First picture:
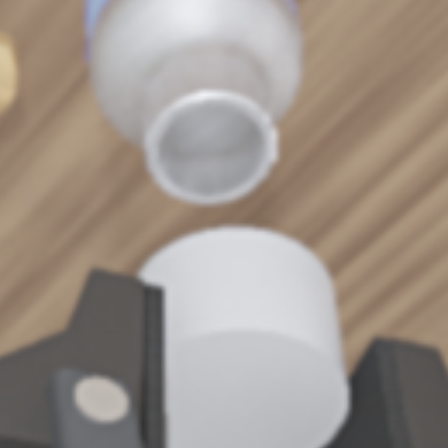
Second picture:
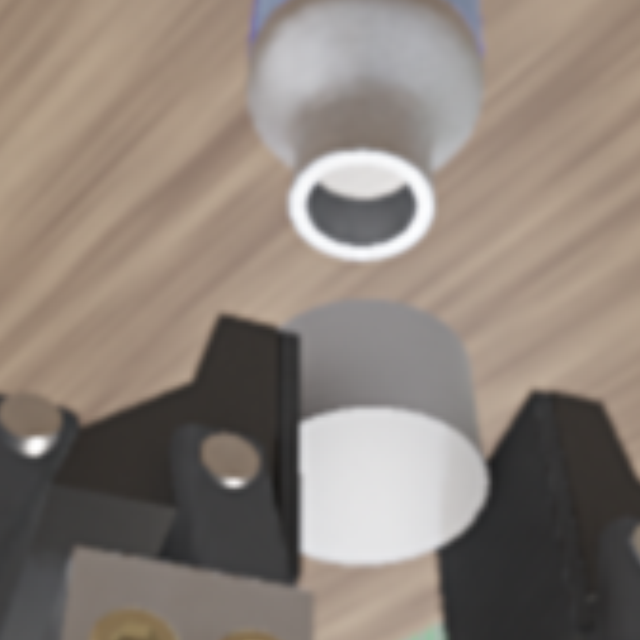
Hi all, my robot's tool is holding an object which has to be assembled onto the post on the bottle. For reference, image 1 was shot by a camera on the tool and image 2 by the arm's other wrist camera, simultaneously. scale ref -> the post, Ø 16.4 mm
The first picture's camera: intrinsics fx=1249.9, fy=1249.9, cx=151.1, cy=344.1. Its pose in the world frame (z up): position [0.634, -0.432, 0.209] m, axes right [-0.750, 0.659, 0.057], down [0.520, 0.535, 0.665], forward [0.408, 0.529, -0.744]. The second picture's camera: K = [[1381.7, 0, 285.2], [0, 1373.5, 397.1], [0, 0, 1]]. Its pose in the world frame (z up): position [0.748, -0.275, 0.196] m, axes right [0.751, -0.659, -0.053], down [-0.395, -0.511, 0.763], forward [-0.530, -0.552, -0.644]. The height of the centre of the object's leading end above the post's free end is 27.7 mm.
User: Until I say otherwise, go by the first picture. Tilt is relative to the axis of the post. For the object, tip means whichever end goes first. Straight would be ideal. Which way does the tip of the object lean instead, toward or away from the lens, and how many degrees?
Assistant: Toward the lens, 3°
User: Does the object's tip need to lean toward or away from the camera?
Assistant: It needs to lean away from the camera.
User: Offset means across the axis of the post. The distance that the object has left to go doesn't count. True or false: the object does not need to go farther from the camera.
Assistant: True
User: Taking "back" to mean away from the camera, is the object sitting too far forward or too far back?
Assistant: too far back
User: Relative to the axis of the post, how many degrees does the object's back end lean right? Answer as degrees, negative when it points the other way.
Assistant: -4
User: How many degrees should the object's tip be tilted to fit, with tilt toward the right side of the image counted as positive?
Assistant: -4°
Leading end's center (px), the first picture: [231, 304]
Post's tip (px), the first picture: [211, 151]
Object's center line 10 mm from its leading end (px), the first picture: [235, 371]
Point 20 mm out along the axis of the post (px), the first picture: [227, 248]
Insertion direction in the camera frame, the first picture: [-0.06, -0.67, 0.74]
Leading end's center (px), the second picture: [360, 378]
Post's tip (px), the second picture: [361, 207]
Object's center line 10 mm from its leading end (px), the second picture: [365, 451]
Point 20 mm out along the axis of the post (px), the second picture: [358, 334]
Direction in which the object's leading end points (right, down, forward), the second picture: [0.00, -0.72, 0.70]
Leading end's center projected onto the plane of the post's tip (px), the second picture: [365, 195]
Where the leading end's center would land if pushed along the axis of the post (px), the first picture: [208, 163]
